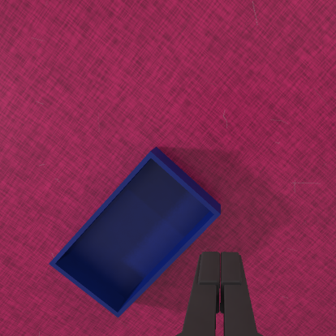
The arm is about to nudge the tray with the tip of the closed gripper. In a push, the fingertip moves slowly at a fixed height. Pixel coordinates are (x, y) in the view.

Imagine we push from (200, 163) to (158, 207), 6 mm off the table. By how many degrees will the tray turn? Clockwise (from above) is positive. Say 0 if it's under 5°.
0
